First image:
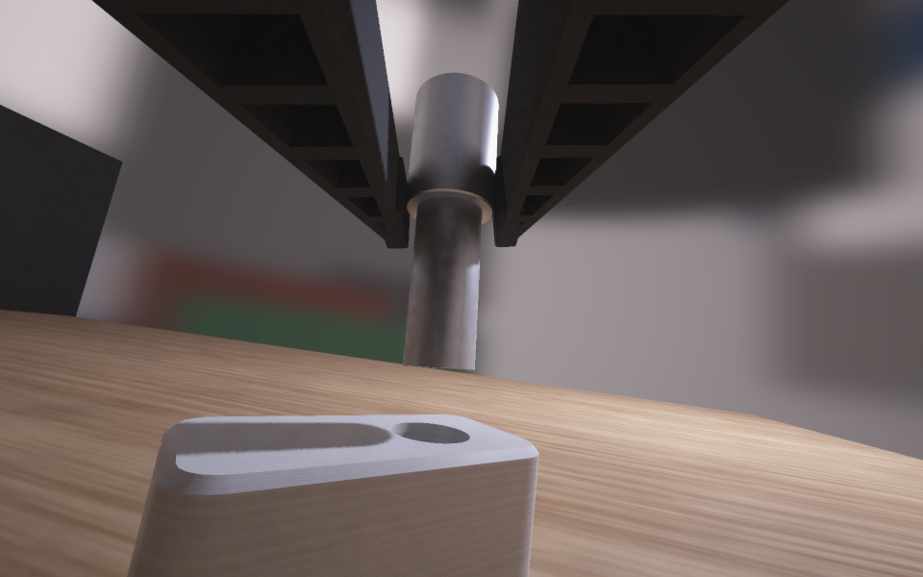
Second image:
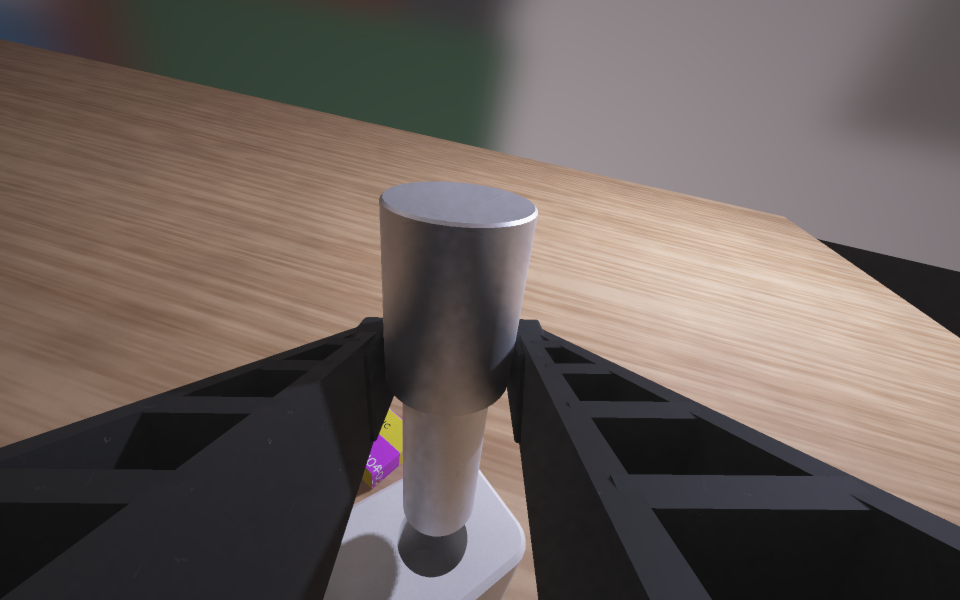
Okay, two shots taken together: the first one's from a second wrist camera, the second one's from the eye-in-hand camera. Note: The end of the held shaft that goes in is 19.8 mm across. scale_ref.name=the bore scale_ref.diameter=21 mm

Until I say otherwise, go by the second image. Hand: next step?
Swing the held shaft's rear end 4° right and 3° towards the camera, pivoting on its tip. Shift the held shaft 2 mm towards the camera. Then push it straight in.
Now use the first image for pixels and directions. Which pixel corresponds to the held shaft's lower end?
(438, 367)
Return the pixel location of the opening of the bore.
(430, 432)
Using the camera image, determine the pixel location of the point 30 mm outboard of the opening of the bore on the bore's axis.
(445, 318)
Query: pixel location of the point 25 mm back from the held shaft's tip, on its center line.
(445, 280)
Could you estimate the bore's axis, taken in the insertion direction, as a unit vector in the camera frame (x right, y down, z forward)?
[-0.13, 0.98, -0.16]
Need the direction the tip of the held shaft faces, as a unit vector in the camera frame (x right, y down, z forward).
[-0.06, 0.97, -0.22]
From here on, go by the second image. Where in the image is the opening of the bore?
(432, 536)
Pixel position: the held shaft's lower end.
(438, 499)
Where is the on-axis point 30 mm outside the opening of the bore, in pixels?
(444, 478)
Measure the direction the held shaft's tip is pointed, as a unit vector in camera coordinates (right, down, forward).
[-0.10, 0.87, 0.49]
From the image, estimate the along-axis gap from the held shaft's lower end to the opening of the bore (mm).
17
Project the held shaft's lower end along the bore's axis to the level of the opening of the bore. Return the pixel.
(433, 529)
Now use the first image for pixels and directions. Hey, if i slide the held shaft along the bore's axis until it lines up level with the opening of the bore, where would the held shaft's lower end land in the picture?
(430, 430)
